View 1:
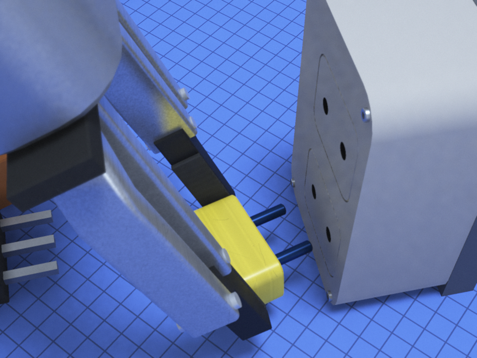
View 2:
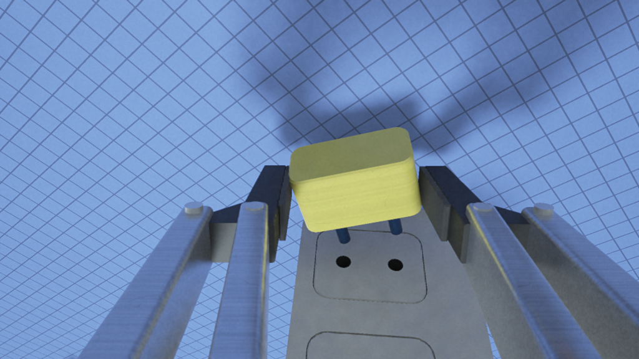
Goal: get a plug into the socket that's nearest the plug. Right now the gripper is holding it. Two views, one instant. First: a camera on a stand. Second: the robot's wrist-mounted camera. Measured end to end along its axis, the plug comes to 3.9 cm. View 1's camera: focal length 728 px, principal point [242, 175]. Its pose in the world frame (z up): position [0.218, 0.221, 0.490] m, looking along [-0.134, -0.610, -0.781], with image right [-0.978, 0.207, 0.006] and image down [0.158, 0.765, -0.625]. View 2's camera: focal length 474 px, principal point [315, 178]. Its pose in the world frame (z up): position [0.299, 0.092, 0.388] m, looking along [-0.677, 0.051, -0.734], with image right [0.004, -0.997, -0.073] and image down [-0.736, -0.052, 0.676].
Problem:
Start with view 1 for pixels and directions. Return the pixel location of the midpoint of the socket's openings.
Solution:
[320, 212]
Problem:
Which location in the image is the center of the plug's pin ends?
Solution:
[296, 226]
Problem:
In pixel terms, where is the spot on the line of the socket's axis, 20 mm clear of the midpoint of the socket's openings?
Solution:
[266, 222]
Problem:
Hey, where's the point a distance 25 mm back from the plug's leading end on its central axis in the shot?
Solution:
[234, 254]
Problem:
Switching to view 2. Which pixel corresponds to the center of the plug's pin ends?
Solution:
[370, 235]
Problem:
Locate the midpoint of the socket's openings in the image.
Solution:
[369, 263]
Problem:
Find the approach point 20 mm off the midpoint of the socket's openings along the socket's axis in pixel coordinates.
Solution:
[374, 226]
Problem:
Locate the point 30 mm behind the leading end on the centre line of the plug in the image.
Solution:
[353, 174]
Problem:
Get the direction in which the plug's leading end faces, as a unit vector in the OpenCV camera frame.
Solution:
[0.25, 0.74, 0.62]
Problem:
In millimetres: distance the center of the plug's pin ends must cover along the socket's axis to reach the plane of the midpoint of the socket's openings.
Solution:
8 mm
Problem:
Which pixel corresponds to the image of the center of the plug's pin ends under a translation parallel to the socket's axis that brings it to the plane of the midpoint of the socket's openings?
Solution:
[368, 250]
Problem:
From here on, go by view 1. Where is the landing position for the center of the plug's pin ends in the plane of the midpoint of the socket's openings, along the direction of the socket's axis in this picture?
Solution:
[319, 222]
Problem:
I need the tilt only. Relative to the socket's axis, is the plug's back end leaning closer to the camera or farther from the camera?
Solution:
Closer
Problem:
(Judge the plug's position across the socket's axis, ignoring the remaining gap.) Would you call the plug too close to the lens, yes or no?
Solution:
No
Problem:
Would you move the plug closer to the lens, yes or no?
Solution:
Yes
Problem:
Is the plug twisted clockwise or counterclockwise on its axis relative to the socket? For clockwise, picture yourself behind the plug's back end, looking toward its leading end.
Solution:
Counterclockwise
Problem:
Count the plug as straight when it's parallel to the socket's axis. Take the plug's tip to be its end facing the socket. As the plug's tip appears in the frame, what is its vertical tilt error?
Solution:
Tip tilted up
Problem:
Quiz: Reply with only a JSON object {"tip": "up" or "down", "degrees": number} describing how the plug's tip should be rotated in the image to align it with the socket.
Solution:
{"tip": "down", "degrees": 13}
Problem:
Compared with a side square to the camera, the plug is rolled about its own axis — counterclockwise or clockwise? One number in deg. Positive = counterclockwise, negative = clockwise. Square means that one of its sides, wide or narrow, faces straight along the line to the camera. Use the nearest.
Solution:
34
